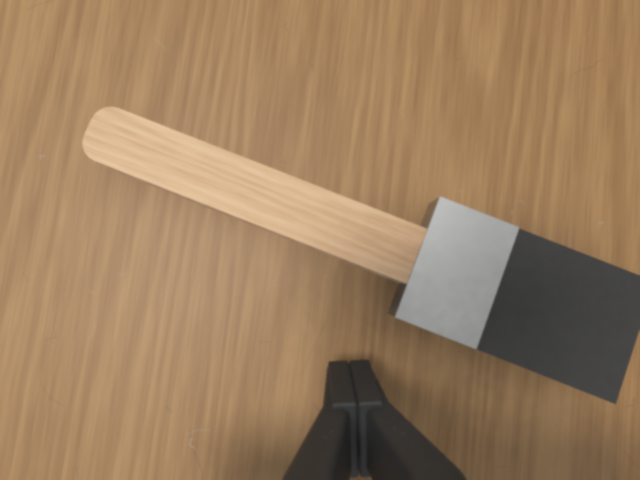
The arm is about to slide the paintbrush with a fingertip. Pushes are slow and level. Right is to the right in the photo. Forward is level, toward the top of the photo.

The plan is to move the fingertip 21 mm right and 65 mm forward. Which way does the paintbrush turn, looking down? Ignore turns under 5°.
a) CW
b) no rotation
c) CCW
a
